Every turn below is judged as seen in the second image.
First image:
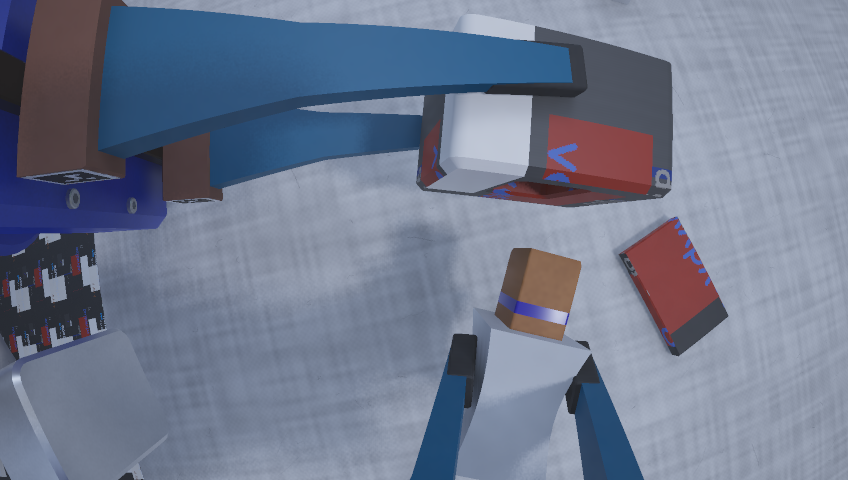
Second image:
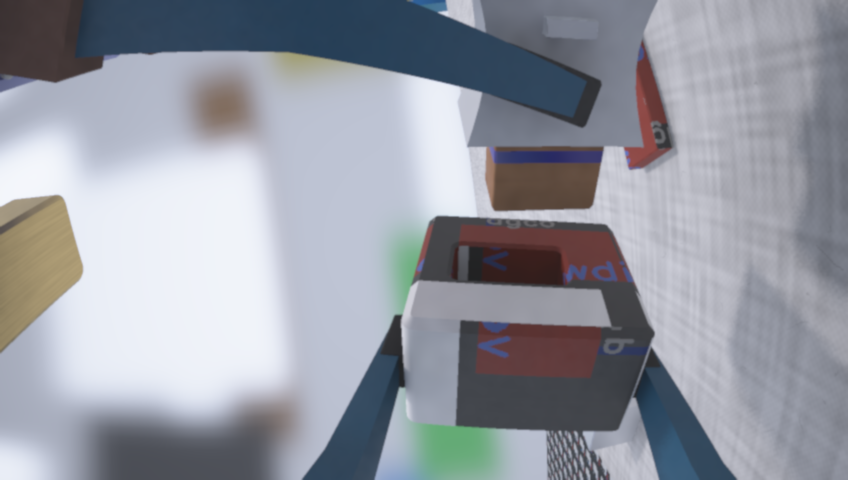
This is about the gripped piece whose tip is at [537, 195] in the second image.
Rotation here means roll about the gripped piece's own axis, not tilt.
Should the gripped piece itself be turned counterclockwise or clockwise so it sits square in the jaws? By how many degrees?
8° counterclockwise
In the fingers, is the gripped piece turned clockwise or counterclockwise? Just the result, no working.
clockwise
